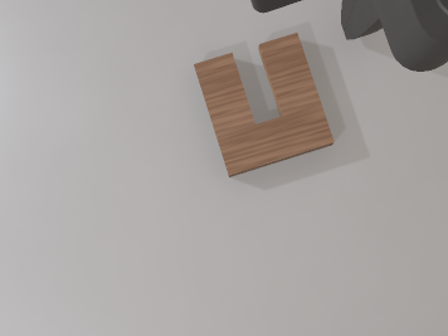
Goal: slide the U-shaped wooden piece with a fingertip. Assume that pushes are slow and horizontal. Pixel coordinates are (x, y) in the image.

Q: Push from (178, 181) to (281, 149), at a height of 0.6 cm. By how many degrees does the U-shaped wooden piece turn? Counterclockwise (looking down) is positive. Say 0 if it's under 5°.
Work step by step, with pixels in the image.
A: In the image, it goes mostly right.
The center of mass is at (264, 108).
The push's line passes below the center of mass.
Pushing right, below the center of mass, turns it counterclockwise.
Answer: 32
